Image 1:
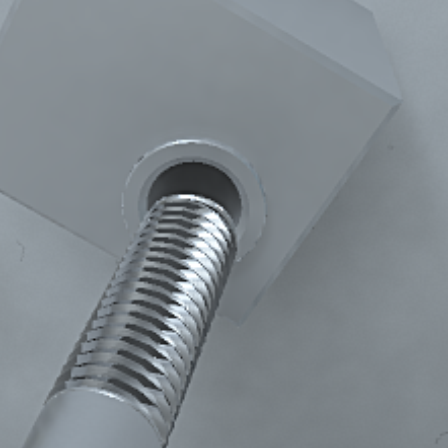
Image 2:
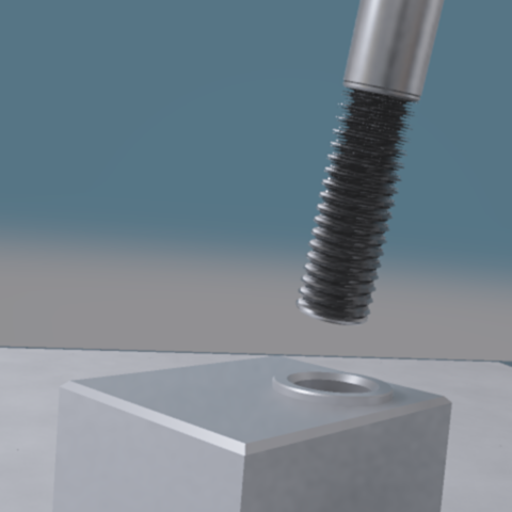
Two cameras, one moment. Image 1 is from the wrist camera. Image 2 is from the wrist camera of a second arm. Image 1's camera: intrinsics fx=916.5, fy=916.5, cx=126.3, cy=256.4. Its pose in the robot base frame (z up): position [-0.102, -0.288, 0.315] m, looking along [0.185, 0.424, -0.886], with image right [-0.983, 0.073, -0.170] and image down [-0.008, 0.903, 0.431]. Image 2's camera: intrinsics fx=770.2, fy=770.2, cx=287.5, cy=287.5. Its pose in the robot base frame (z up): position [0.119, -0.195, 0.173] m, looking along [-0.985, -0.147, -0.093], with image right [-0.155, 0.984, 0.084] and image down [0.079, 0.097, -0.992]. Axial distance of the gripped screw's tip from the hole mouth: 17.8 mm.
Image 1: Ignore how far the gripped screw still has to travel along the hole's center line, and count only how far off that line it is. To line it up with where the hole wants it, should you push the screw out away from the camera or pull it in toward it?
Push out
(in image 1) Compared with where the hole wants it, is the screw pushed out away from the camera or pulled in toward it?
Pulled in
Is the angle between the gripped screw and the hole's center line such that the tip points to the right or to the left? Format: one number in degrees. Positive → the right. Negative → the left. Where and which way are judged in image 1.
5
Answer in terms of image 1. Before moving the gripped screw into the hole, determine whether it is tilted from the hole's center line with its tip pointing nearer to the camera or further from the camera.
nearer
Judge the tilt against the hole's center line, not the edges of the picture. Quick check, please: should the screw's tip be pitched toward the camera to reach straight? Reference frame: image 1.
No
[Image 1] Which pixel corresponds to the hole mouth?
(193, 209)
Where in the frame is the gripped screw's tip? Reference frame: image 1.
(191, 233)
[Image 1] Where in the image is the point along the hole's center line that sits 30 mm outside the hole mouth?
(176, 270)
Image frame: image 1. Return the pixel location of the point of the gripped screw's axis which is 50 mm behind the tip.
(115, 401)
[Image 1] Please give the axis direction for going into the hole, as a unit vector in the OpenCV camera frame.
[0.17, -0.43, 0.89]
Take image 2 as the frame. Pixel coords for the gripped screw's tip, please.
(331, 313)
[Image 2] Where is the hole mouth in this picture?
(332, 381)
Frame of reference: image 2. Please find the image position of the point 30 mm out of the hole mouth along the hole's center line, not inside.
(343, 268)
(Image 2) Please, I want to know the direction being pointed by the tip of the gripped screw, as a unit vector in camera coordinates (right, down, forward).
[-0.20, 0.95, 0.25]
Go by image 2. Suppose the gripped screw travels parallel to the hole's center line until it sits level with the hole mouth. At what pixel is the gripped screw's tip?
(325, 379)
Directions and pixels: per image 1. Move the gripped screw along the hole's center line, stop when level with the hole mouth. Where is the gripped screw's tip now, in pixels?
(200, 200)
